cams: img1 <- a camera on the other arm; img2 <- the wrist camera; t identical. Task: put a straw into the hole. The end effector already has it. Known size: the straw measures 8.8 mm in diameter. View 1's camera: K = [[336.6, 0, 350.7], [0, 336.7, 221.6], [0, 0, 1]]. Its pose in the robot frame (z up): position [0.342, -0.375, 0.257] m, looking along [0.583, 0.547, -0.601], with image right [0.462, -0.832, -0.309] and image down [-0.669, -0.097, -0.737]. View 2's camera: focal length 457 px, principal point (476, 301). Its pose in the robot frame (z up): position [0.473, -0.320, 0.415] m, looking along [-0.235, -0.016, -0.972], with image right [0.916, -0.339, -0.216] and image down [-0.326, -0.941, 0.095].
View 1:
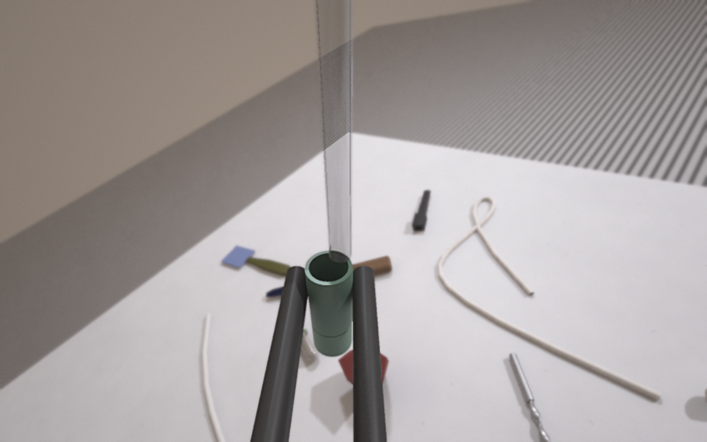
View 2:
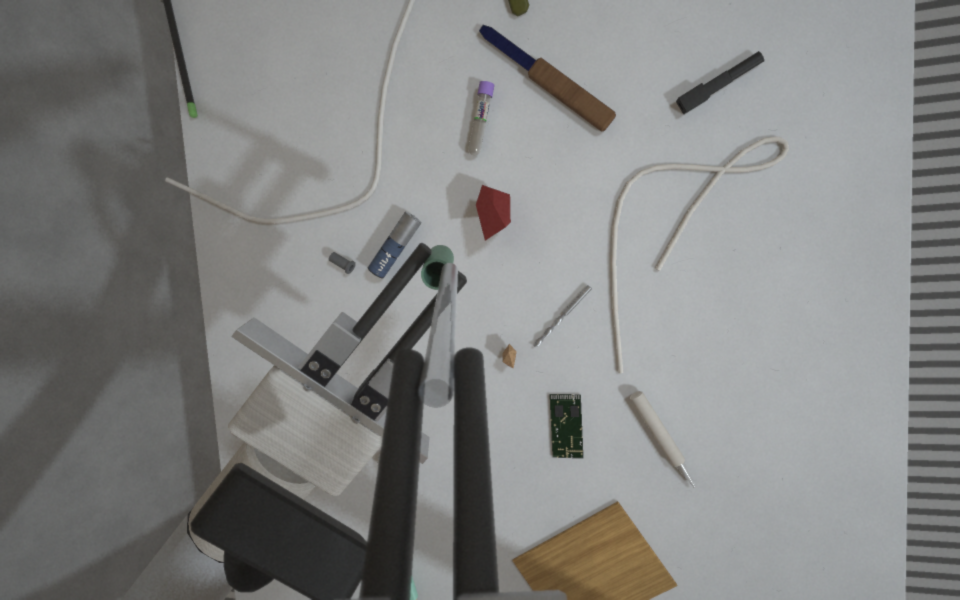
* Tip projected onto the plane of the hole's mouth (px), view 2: (449, 270)

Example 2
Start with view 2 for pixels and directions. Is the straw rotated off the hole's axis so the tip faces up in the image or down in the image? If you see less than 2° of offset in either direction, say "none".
none
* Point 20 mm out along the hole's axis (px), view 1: (326, 224)
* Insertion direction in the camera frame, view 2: [-0.03, -0.29, 0.96]
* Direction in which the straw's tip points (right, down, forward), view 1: [0.00, 0.78, 0.62]
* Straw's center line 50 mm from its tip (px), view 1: (337, 128)
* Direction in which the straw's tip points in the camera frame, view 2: [-0.03, -0.29, 0.96]

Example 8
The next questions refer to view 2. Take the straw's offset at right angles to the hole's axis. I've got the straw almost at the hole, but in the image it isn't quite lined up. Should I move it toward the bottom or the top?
bottom
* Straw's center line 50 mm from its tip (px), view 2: (447, 295)
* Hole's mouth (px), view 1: (328, 266)
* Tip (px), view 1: (340, 254)
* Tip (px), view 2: (449, 270)
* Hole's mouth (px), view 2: (436, 274)
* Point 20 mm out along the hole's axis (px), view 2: (434, 283)
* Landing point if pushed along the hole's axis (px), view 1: (340, 254)

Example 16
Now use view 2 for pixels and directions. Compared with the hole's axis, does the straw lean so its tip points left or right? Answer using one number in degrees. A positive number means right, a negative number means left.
0

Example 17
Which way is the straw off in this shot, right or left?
It's off to the right.
